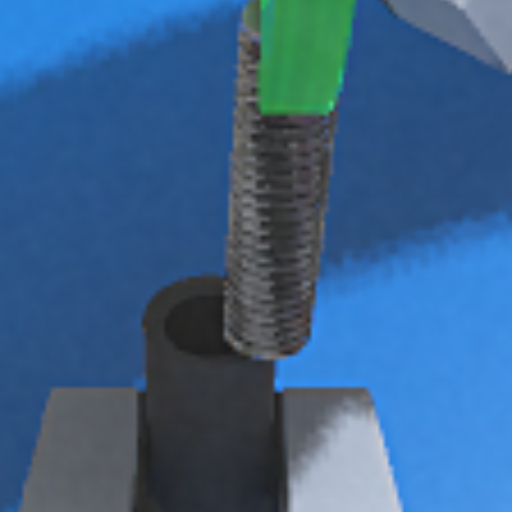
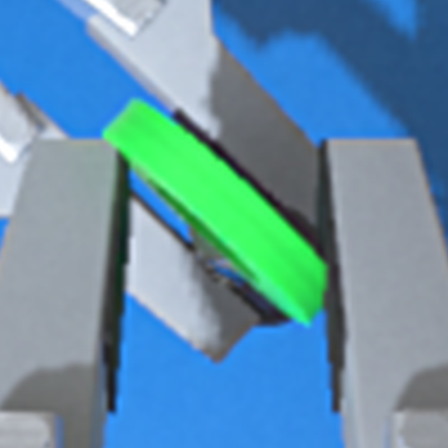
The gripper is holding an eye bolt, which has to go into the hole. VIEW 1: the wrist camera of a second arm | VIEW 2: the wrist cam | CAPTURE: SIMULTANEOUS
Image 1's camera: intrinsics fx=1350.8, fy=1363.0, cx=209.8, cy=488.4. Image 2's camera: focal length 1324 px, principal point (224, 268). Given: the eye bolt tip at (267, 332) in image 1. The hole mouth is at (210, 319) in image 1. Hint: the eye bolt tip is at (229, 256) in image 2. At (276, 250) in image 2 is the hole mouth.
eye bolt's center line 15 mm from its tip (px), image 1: (278, 192)
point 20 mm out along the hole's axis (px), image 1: (210, 130)
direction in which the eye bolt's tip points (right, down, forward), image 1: [-0.03, 0.65, 0.76]
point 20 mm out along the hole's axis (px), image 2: (282, 229)
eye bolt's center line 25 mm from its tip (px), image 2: (224, 232)
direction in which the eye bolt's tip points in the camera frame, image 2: [0.03, 0.10, 0.99]
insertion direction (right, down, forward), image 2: [0.00, 0.12, 0.99]
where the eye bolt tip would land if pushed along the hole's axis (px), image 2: (229, 258)
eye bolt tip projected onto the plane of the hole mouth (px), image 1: (266, 349)

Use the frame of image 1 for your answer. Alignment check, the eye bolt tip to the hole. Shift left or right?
left

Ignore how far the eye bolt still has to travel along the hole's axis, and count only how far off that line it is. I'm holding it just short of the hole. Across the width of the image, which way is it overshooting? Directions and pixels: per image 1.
To the right.

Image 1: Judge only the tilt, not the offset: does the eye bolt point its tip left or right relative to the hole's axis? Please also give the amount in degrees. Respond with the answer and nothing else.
2° left

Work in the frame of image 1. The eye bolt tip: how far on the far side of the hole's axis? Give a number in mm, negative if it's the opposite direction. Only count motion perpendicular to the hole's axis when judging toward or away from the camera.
-3.8

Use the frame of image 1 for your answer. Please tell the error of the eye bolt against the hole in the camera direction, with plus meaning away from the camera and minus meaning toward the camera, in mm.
-3.8 mm

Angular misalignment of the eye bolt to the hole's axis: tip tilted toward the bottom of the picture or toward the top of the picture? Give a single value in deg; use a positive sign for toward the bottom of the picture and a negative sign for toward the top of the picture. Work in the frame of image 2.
-1
